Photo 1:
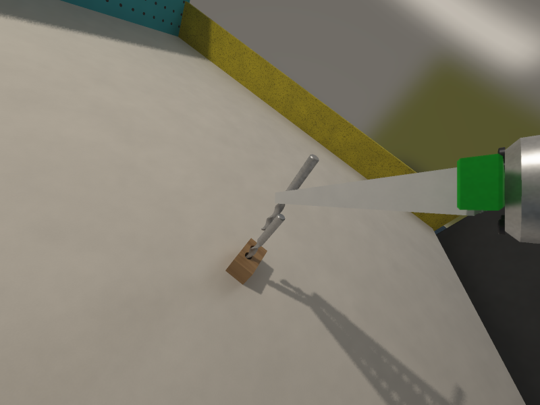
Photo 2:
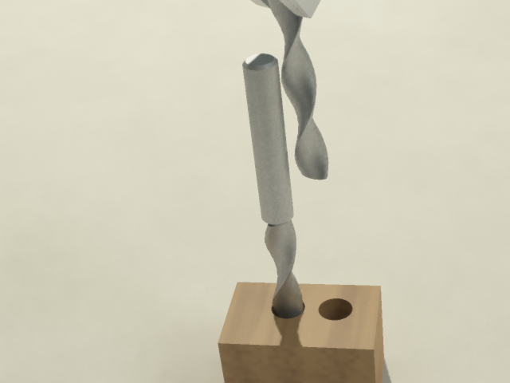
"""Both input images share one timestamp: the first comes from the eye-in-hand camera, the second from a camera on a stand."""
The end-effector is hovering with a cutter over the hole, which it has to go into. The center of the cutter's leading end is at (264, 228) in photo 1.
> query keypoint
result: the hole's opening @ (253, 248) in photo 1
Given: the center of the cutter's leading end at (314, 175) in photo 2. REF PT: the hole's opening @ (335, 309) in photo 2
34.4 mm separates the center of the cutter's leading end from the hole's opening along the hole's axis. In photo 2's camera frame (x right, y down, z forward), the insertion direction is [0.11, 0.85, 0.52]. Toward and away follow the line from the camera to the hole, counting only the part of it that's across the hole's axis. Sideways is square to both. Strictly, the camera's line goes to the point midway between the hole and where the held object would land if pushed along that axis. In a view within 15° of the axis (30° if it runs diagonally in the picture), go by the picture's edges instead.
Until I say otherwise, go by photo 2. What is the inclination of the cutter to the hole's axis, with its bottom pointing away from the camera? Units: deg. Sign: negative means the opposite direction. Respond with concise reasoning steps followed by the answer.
If it were straight, the cutter would be seen about 59° from end-on
It's seen about 63° from end-on
Its back end leans 63 - 59 = 4° farther from the camera, so its bottom points closer to the camera
So: -4
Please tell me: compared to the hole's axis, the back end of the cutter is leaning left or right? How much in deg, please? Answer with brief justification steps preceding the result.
Bottom at (314, 175)
30 mm back along its center line: (293, 48)
If it were straight, that would be at (303, 50)
The difference has a component of 9.8 px left
At about 4.86 px/mm, that's 9.8 / 4.86 = 2.0 mm
Its back end leans asin(2.0 / 30) = 4° that way, so its bottom points right
So: left, 4°
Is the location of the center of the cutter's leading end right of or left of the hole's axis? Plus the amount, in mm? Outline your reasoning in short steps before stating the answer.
Bottom at (314, 175), hole at (335, 309)
Gap along the axis ≈ 34.4 mm
Pushed straight in, it lands at (324, 296)
Its miss has a component of 9.5 px left
Scale that way ≈ 4.18 px/mm
Offset = 9.5 / 4.18 = 2.3 mm
So: left, 2.3 mm
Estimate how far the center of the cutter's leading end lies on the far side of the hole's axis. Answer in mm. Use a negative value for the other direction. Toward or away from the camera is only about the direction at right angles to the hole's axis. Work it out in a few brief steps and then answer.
Photo 2: bottom at (314, 175), hole at (335, 309)
Photo 1: bottom at (264, 228), hole at (253, 248)
Let g be the gap along the axis, d the offset away from photo 2's camera, and s the offset to the right in photo 2
s ≈ -2.3 mm
In photo 2 it looks 29.8 mm out along the axis: 0.77 g + 0.63 d = 29.8
In photo 1 it looks -4.4 mm across the axis (right is positive): -0.98 d - 0.22 s = -4.4
Solving: g = 34.6 mm, d = 5.0 mm
So: 5.0
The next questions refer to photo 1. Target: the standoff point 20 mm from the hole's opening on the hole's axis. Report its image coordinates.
(262, 238)
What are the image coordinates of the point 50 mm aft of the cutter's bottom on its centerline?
(289, 193)
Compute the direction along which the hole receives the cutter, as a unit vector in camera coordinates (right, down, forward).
[-0.49, 0.66, 0.58]
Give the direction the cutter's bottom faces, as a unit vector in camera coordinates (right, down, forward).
[-0.42, 0.65, 0.63]
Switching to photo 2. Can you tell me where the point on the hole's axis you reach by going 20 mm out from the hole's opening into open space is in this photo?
(329, 240)
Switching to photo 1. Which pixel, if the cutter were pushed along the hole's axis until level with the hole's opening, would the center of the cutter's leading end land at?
(248, 247)
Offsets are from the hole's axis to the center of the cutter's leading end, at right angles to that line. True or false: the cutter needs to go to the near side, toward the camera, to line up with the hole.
False
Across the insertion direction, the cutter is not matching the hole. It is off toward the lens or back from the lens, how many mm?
Toward the lens, 3.3 mm.
